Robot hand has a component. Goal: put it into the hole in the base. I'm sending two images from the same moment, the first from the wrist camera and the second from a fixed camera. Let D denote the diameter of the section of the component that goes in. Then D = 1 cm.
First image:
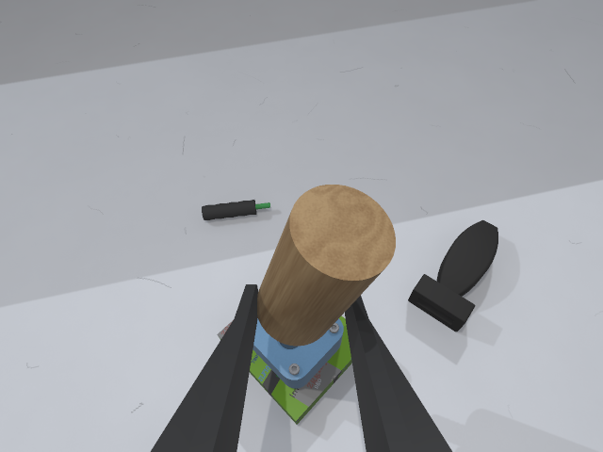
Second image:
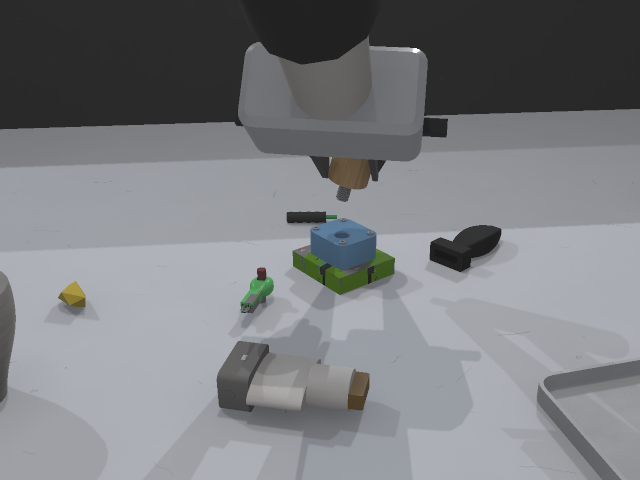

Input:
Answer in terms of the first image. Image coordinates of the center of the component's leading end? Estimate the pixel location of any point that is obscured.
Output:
(286,319)

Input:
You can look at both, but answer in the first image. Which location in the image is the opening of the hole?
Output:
(290,337)

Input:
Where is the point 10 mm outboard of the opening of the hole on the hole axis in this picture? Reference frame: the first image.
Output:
(289,330)

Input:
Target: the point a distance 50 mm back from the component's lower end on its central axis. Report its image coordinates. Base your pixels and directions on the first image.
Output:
(318,269)

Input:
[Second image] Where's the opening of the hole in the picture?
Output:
(342,234)

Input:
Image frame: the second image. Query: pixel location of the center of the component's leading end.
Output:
(341,198)

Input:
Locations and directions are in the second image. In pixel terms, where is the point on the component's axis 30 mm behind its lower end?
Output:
(352,162)

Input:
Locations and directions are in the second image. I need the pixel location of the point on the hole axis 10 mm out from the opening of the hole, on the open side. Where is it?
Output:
(342,222)

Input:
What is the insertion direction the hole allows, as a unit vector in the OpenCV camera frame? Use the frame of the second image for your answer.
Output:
[0.01, 0.91, 0.42]

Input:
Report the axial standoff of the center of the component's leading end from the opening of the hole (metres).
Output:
0.0303 m

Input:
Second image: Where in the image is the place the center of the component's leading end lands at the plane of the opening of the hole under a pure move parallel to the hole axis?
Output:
(341,235)

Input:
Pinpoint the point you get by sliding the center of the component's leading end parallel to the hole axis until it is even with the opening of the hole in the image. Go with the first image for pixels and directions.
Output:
(290,341)

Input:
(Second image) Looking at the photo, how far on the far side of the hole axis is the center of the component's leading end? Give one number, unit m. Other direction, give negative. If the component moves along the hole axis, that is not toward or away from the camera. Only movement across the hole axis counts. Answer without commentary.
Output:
-0.0020

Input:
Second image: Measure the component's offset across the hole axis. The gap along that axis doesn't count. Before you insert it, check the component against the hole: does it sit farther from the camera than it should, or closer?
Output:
Closer

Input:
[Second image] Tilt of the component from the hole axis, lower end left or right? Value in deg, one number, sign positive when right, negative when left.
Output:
-15

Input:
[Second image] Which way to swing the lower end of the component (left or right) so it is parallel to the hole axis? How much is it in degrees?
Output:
Right, 15 degrees

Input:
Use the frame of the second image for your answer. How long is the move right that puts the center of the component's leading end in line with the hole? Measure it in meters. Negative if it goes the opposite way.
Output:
+0.0002

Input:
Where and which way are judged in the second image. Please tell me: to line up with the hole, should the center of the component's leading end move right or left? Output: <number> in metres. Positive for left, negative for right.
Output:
-0.0002

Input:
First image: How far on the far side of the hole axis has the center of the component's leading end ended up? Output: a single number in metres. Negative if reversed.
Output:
-0.0020

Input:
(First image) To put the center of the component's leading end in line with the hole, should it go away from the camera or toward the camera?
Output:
Away
